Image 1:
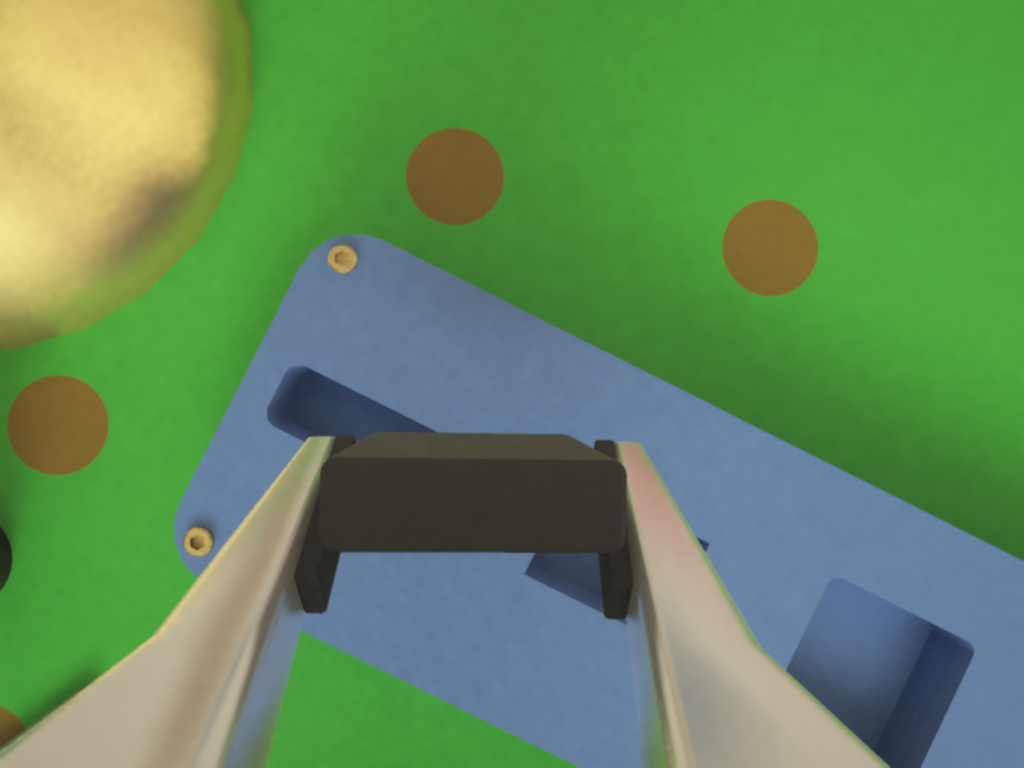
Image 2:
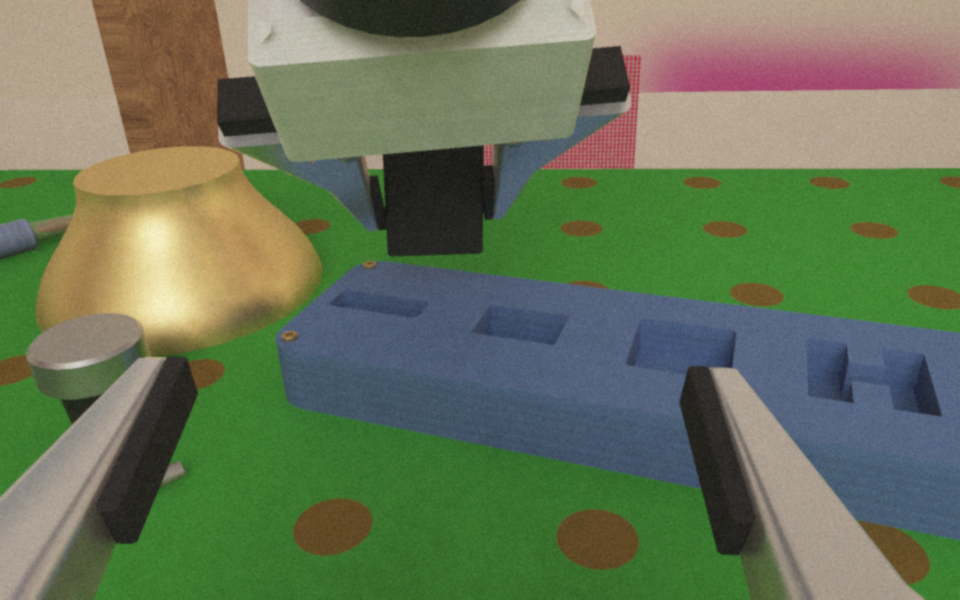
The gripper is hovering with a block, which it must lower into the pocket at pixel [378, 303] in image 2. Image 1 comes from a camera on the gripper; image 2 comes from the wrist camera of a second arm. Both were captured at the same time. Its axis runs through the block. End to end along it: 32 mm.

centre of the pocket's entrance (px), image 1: x=361, y=432
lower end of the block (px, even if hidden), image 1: x=472, y=464
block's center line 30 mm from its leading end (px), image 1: x=475, y=503
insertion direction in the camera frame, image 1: [-0.03, 0.02, 1.00]
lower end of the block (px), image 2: x=434, y=249
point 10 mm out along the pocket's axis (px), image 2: x=375, y=273
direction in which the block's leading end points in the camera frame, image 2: [-0.01, 0.88, 0.47]
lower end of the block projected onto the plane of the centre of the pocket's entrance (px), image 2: x=438, y=303
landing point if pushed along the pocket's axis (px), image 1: x=475, y=453

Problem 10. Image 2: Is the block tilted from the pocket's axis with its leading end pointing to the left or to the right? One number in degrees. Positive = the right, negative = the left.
-2

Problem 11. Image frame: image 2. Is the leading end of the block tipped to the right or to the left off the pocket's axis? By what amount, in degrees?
left, 2°

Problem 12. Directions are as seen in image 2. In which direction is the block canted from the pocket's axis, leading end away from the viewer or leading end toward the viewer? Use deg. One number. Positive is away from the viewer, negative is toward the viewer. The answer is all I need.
+1

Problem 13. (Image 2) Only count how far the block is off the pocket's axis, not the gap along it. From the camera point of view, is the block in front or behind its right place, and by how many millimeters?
In front, 3.4 mm

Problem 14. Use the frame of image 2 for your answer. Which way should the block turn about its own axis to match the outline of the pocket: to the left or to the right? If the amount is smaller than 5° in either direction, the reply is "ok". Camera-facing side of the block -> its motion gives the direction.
left

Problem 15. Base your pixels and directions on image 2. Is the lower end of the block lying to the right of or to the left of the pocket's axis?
right

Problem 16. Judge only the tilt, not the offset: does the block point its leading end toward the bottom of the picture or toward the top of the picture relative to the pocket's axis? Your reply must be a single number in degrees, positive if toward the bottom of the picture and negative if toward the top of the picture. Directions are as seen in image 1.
-1
